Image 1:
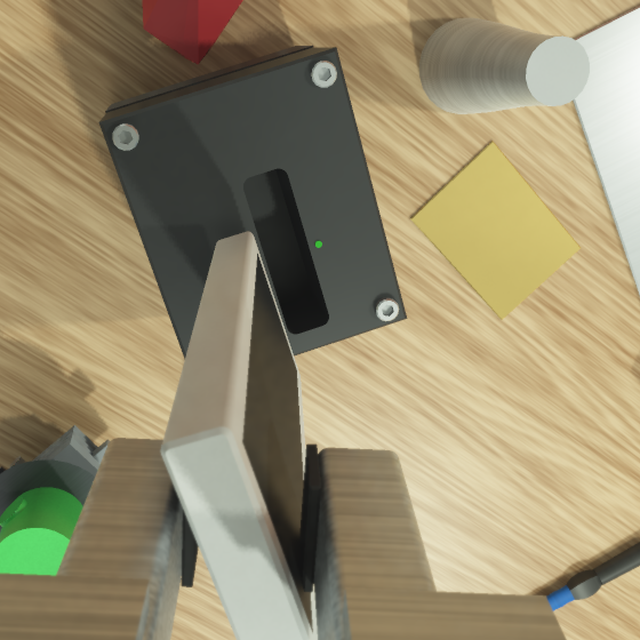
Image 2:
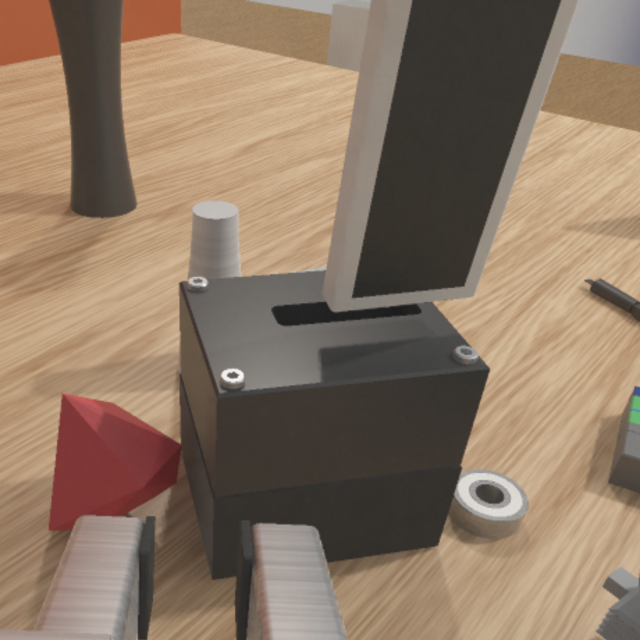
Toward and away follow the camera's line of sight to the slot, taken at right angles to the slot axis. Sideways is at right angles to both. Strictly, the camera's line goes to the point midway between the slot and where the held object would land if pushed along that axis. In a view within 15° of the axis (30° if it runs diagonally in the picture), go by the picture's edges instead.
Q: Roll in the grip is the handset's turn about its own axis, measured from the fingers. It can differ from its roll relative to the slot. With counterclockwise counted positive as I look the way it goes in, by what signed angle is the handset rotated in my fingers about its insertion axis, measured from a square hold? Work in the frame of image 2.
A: 21°
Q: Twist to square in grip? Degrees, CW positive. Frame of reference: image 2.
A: +21°
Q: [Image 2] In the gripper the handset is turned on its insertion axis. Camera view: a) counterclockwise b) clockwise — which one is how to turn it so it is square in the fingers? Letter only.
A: b
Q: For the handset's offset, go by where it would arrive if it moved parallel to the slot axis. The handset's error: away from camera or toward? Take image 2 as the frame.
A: Toward the camera.
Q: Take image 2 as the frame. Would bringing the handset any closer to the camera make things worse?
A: Yes
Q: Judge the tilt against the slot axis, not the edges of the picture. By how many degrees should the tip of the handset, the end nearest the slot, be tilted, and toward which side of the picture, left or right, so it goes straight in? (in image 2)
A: 3° to the right
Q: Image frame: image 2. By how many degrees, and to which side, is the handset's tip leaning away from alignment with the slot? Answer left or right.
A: 3 degrees, left
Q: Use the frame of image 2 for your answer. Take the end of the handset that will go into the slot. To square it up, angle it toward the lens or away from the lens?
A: Toward the lens
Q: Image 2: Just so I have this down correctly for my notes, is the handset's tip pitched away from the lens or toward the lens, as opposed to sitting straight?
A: Away
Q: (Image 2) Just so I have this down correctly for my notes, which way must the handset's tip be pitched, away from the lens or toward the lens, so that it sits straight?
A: Toward
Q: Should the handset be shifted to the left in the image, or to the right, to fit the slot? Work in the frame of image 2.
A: It should be shifted to the left.
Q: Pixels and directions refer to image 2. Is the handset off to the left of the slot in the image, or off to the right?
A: It's off to the right.
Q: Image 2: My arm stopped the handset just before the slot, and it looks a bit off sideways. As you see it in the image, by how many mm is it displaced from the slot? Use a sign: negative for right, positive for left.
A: -15 mm
